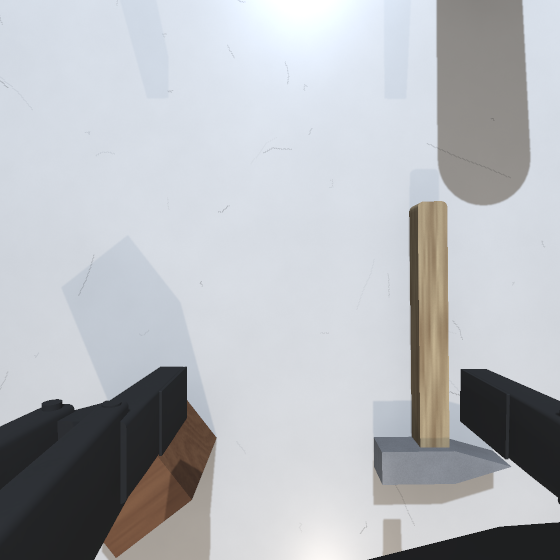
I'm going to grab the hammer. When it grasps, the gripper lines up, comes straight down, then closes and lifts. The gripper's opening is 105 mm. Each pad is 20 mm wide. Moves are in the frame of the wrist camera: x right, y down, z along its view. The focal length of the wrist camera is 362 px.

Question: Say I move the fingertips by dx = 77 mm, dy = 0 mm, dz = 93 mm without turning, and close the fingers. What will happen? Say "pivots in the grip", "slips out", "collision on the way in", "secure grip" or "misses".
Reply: secure grip

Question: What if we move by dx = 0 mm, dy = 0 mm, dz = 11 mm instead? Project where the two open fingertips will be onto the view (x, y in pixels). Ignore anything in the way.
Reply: (193, 384) and (446, 386)

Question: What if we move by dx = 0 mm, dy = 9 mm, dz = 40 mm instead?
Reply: (207, 384) and (419, 386)

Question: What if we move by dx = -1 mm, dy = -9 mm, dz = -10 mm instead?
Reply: (177, 376) and (471, 379)

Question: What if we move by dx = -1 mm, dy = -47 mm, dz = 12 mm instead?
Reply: (191, 271) and (441, 273)

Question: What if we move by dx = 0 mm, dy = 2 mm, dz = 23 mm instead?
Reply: (199, 380) and (434, 382)

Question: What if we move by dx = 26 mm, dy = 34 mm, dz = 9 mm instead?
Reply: (256, 467) and (512, 470)
